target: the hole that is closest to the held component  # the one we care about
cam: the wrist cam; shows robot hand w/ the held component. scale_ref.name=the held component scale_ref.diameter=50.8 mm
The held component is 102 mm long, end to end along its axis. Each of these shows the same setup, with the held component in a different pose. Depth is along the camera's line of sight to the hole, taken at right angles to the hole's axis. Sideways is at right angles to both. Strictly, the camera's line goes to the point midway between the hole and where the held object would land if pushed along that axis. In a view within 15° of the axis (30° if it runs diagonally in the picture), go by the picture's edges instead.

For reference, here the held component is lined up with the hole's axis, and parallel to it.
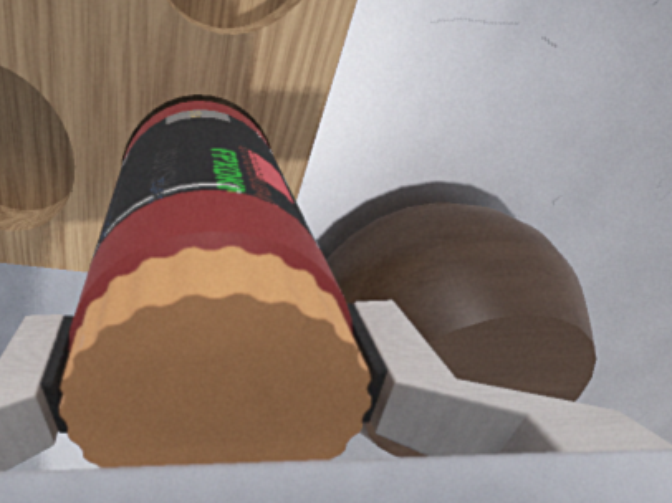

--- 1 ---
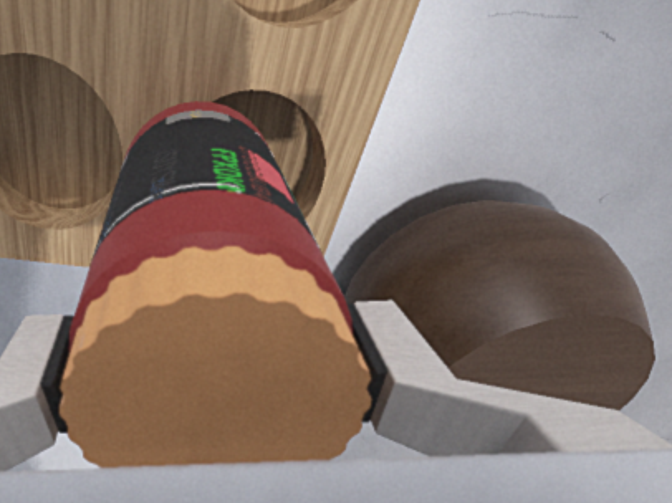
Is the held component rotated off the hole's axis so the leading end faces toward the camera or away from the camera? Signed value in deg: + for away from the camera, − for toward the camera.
0

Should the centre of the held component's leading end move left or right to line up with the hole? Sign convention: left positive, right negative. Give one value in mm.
-16.1

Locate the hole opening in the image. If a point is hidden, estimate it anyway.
[246, 180]

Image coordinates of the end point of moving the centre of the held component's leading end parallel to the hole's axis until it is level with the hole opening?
[197, 185]

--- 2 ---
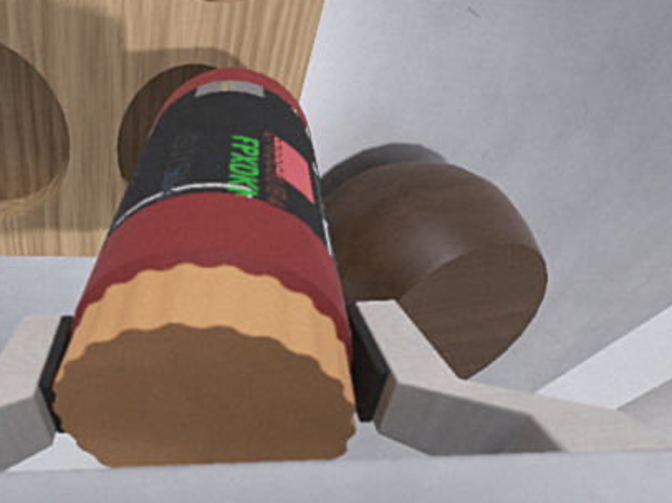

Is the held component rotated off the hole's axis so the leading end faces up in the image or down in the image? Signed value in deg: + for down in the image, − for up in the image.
-8

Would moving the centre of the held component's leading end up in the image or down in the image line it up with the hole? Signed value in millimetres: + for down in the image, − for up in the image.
2.5

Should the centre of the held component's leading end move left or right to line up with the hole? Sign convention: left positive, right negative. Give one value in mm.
8.1

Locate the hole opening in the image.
[192, 153]

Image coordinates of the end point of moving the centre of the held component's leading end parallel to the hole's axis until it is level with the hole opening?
[214, 144]

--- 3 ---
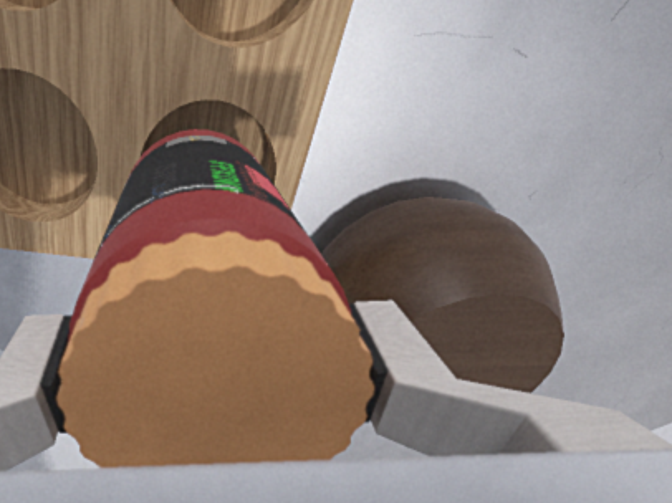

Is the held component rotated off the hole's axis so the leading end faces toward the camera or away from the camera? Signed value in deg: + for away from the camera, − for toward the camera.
6

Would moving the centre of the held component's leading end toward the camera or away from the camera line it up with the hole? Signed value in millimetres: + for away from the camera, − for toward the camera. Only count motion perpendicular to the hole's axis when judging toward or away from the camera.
-2.9

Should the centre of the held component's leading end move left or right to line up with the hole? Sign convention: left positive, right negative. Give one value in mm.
-4.7

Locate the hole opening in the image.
[207, 178]

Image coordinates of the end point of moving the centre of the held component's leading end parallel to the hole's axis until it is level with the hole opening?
[195, 187]

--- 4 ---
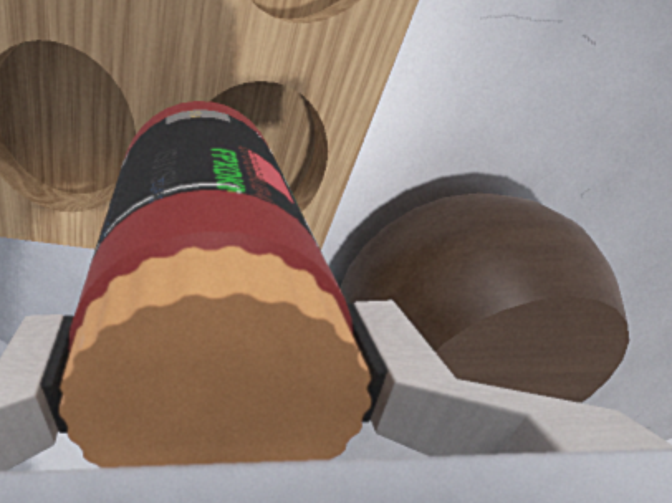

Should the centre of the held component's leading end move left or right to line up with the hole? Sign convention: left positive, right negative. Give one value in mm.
-19.6

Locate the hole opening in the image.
[252, 167]

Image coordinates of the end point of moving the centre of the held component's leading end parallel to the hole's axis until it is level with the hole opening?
[196, 174]

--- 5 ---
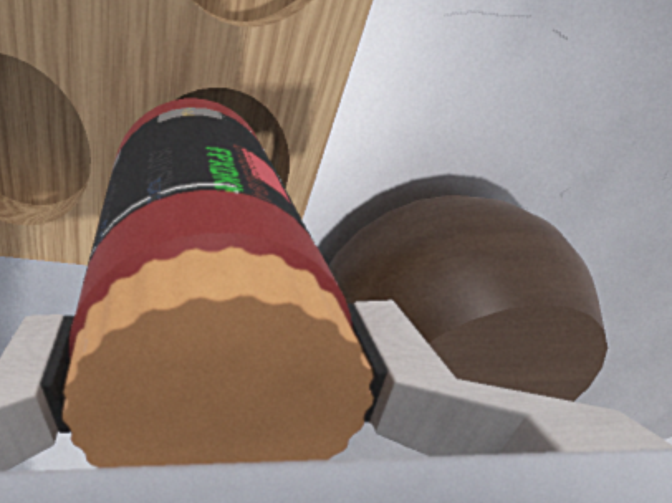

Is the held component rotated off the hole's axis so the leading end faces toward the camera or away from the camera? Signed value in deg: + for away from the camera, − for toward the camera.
0

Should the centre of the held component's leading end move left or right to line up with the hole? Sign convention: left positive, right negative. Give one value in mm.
-8.0

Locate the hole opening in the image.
[212, 176]

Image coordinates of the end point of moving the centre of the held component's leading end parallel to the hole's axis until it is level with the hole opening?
[189, 178]

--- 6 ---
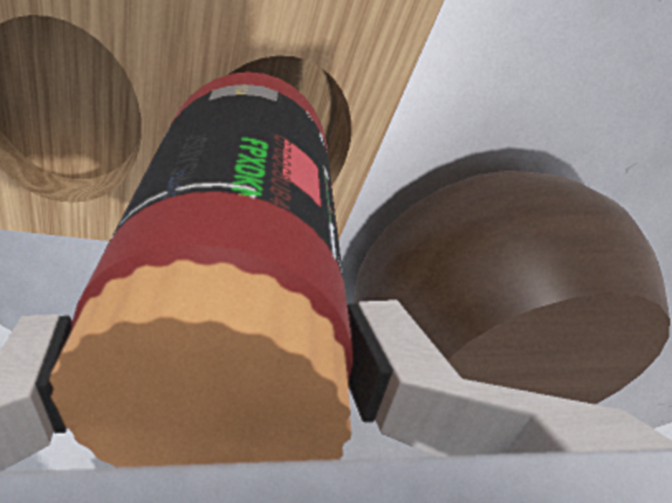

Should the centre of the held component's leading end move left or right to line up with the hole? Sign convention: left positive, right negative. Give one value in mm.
-8.5

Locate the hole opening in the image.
[268, 151]

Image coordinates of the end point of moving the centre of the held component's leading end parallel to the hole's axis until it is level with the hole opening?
[242, 157]
